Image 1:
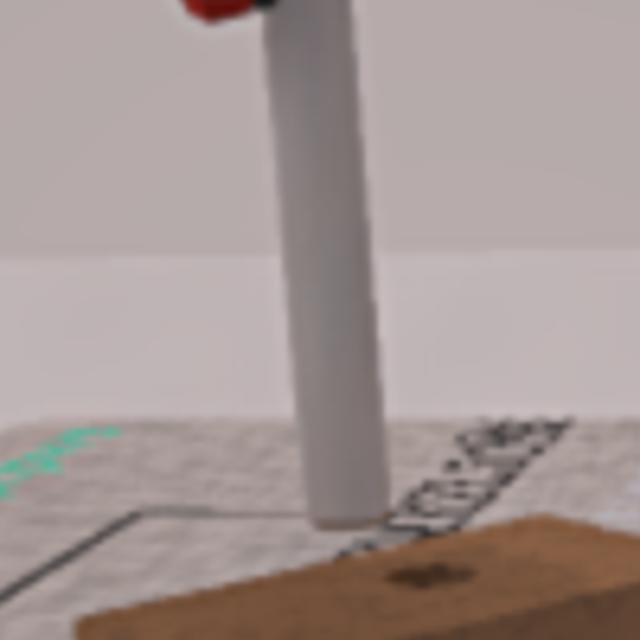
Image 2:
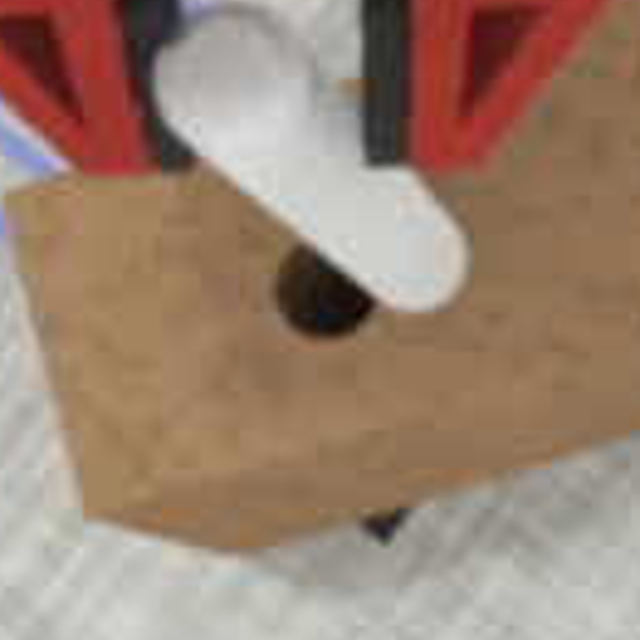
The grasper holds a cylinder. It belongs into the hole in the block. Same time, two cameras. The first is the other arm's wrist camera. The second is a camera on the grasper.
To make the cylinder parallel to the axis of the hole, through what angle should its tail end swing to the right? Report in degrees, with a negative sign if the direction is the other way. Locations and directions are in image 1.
1
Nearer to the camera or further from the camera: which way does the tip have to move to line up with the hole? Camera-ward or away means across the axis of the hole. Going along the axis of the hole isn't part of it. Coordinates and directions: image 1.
Further
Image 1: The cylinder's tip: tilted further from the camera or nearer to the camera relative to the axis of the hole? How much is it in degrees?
Nearer, 1°
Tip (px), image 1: (348, 525)
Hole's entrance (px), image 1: (431, 575)
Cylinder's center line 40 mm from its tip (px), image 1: (311, 60)
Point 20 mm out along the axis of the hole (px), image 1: (420, 354)
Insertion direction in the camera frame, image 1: [0.04, 0.97, 0.23]
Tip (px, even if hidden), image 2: (415, 261)
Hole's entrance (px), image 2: (327, 287)
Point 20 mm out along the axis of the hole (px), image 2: (270, 239)
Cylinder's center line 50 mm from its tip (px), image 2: (283, 129)
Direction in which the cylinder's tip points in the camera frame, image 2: [0.10, 0.10, 0.99]
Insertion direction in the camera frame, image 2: [0.12, 0.13, 0.98]
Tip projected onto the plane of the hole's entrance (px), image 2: (427, 274)
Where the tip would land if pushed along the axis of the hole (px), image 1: (352, 589)
